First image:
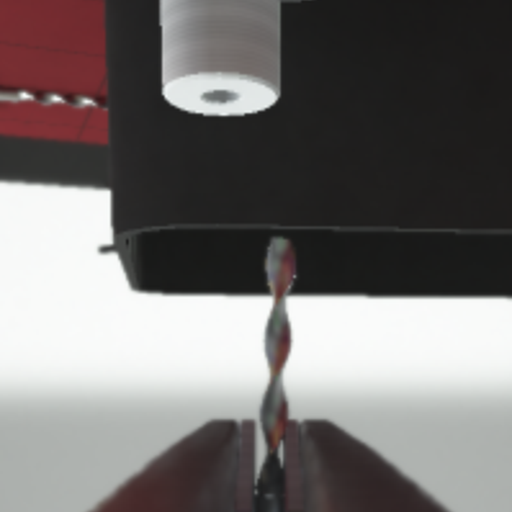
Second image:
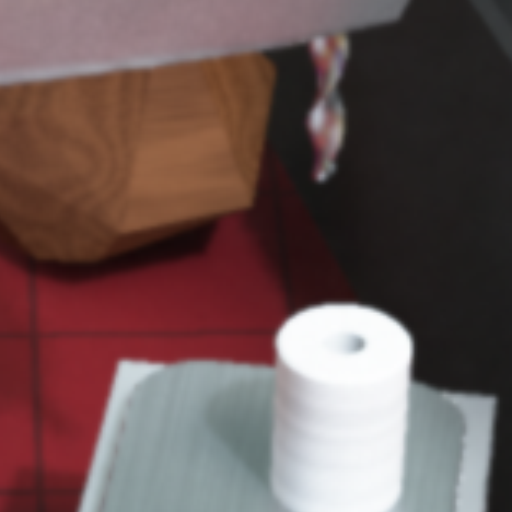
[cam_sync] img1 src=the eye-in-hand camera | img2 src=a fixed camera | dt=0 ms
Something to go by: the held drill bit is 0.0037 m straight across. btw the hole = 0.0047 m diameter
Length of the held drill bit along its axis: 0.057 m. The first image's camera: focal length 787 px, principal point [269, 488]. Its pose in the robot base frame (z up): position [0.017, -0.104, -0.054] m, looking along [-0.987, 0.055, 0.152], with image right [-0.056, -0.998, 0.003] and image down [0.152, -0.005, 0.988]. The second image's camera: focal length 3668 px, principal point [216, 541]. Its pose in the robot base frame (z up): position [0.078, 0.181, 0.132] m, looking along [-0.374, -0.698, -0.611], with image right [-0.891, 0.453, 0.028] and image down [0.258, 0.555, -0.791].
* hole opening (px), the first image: [221, 97]
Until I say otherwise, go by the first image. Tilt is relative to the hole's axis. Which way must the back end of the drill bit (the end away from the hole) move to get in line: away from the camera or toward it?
Away from the camera
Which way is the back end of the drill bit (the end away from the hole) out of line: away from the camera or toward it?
Toward it
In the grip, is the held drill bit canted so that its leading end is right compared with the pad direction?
yes
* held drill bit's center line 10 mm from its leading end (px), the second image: [326, 91]
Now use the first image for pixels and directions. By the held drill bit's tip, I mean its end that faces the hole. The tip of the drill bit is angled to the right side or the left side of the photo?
It is angled to the right side.
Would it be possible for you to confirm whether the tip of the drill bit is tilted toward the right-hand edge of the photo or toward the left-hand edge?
It is tilted toward the right-hand edge.
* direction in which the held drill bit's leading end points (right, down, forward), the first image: [0.05, -0.99, -0.11]
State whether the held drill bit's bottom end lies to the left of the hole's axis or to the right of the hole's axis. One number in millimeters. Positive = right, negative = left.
+7.3
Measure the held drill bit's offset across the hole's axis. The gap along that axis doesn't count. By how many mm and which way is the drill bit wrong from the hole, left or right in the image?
7.3 mm right
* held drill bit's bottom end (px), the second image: [323, 171]
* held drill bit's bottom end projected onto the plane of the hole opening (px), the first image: [282, 98]
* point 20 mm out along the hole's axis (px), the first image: [223, 269]
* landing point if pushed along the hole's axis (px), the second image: [316, 304]
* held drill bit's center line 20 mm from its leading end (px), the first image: [274, 403]
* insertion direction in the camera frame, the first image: [0.00, -0.99, -0.15]
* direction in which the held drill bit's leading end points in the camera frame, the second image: [-0.01, 0.75, 0.66]
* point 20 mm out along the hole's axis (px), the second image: [353, 178]
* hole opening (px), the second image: [344, 341]
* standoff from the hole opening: 16.5 mm
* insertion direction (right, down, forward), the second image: [-0.03, 0.79, 0.61]
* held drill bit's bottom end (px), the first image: [282, 240]
